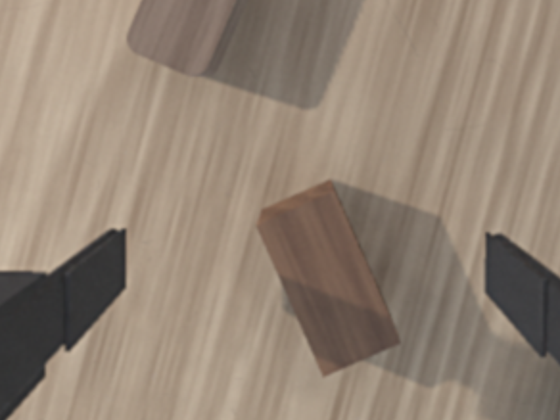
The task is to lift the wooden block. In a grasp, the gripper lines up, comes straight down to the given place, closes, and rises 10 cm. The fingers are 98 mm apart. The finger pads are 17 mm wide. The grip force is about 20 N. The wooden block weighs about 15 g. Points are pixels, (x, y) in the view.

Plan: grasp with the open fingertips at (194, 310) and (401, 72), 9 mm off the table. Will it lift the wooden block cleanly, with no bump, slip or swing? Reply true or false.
false
